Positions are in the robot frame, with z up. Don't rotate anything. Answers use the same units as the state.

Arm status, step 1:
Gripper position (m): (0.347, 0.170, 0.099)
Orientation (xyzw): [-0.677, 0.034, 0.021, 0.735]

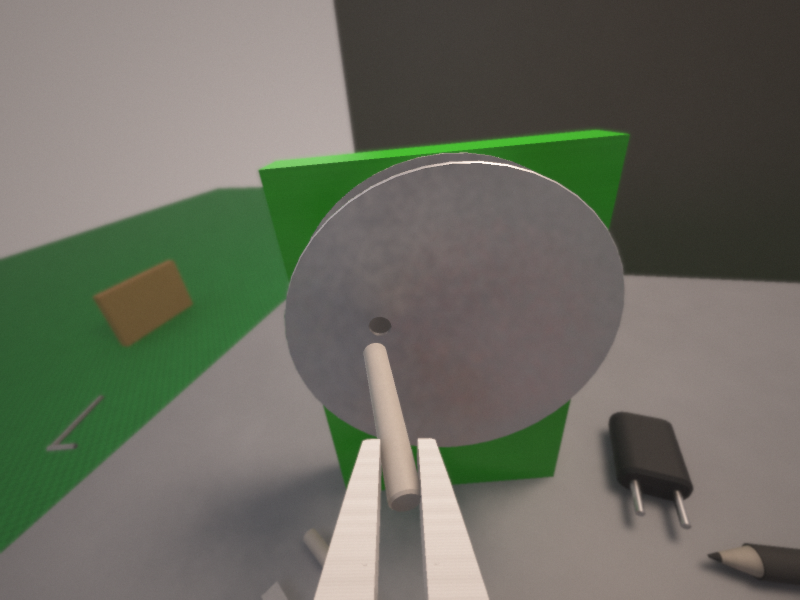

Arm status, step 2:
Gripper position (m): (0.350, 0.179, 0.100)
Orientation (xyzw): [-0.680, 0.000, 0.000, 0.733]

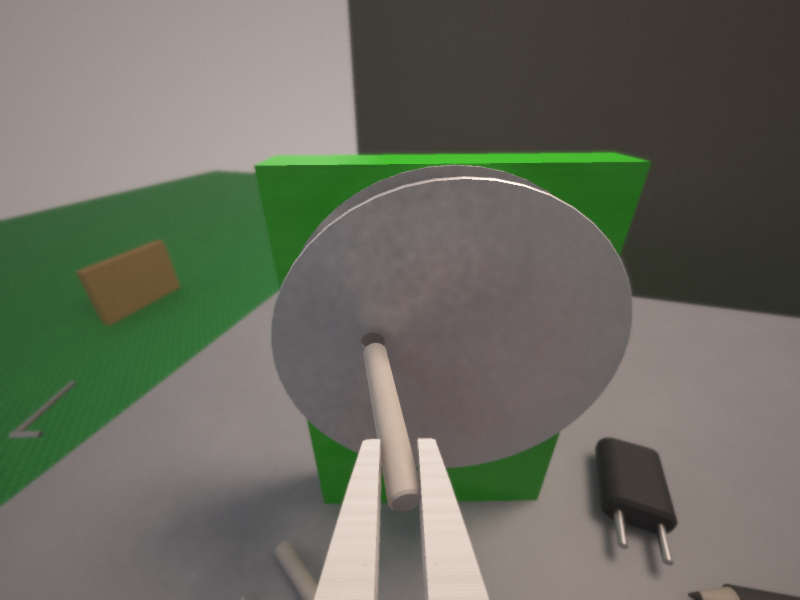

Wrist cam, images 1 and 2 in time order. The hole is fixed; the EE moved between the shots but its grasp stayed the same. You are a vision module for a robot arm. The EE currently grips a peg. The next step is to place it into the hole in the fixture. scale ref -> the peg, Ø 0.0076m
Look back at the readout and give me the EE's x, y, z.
(0.350, 0.179, 0.100)
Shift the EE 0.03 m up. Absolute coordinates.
(0.350, 0.179, 0.130)
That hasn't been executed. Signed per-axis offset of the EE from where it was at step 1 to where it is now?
(0.003, 0.009, 0.001)
